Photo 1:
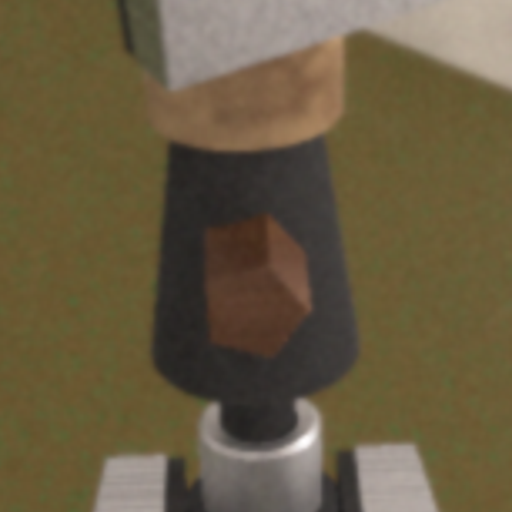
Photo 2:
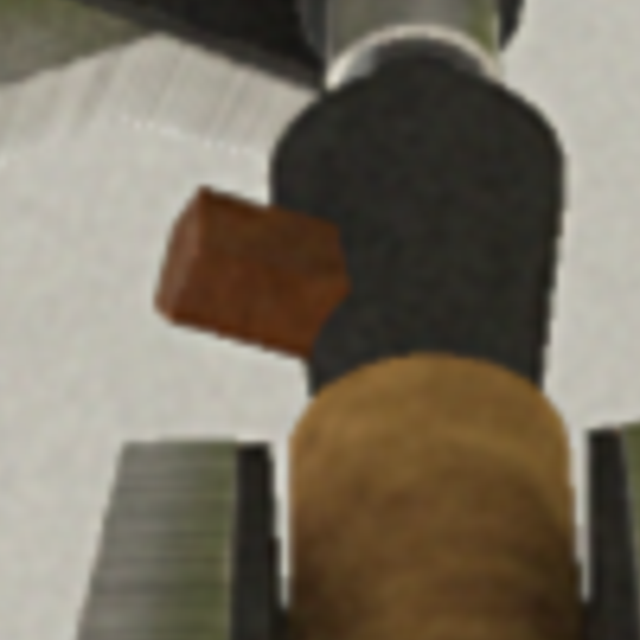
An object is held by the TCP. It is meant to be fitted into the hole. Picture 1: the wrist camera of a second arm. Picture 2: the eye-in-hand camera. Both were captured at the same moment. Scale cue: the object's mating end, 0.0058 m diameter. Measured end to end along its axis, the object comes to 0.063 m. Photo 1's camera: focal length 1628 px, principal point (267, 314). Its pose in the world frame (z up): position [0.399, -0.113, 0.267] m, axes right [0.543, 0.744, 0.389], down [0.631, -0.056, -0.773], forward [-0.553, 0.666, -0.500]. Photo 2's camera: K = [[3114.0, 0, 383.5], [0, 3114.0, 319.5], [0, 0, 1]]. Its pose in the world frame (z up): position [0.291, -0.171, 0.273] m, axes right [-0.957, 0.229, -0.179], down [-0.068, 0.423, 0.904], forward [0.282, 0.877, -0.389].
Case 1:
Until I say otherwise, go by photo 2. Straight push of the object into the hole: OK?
Yes. It's lined up and straight, so guide it straight in.
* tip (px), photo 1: (258, 418)
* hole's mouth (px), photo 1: (258, 419)
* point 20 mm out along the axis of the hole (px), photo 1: (248, 180)
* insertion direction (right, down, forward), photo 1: [0.03, 0.85, 0.52]
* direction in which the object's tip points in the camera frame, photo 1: [0.03, 0.85, 0.52]
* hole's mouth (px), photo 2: (415, 98)
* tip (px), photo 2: (414, 99)
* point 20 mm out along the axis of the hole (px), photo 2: (426, 371)
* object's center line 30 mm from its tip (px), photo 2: (432, 531)
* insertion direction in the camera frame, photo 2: [-0.02, -0.70, 0.71]
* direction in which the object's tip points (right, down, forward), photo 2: [-0.02, -0.70, 0.71]
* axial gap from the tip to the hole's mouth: 0 mm
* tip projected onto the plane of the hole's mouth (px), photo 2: (414, 97)
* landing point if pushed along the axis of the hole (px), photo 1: (258, 419)
